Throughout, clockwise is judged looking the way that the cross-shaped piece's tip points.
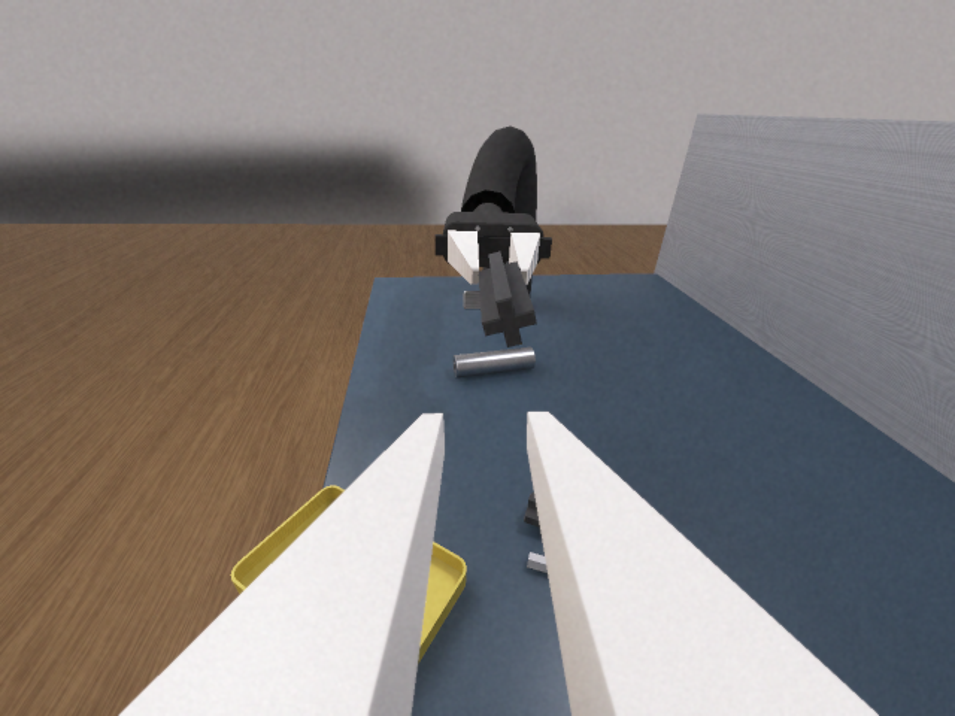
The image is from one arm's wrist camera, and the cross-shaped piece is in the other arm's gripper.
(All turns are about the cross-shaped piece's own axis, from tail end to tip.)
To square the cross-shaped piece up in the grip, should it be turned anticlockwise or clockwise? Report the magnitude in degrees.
16° anticlockwise
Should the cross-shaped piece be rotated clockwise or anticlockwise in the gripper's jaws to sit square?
Anticlockwise
